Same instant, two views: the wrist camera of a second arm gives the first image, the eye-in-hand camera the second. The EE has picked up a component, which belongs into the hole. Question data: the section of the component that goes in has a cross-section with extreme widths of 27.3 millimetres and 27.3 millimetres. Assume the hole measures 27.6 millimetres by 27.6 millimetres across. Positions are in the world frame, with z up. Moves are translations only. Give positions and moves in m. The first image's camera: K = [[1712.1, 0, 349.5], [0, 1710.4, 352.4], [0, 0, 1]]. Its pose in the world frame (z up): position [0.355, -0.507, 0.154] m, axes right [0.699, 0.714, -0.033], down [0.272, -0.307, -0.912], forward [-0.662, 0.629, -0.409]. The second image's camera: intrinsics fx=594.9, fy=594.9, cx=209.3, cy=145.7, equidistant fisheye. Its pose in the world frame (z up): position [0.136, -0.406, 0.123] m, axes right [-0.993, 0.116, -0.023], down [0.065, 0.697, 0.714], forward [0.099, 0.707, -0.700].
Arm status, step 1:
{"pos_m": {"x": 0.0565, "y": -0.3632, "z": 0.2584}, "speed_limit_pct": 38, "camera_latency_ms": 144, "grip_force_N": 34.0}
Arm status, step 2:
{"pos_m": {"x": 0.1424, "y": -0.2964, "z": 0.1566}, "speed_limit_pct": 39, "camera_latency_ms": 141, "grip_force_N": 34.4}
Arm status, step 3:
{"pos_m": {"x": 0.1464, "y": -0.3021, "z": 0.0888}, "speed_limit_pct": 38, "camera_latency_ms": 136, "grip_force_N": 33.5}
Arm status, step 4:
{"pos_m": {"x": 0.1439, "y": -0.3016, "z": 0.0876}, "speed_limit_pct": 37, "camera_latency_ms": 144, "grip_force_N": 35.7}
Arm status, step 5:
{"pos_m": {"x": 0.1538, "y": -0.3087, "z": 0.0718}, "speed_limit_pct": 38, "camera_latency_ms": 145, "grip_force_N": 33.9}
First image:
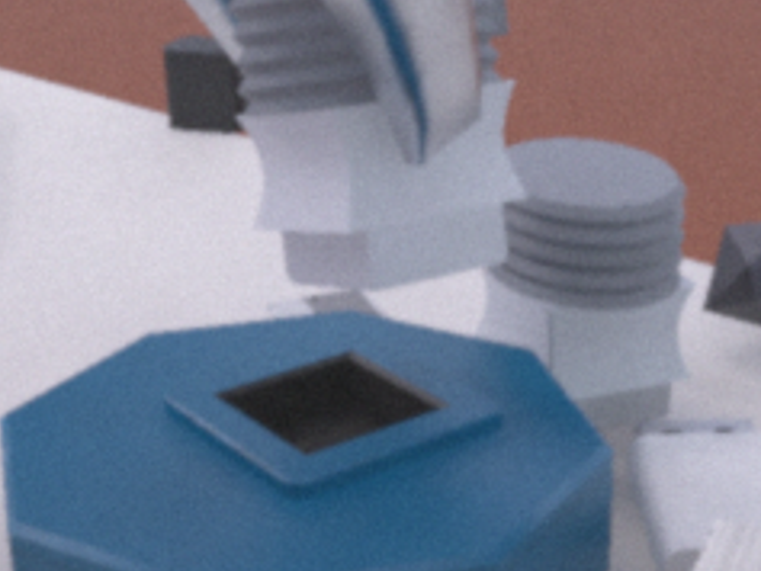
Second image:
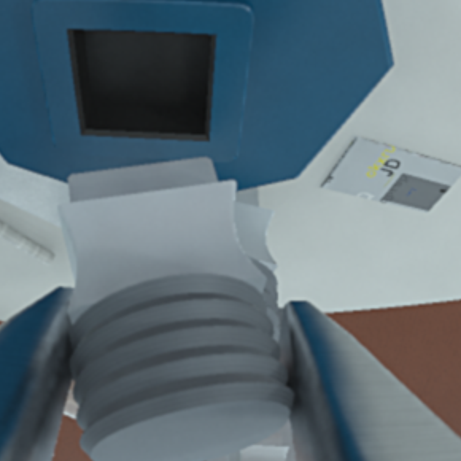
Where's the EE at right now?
{"x": 0.1538, "y": -0.3087, "z": 0.0718}
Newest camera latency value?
145 ms
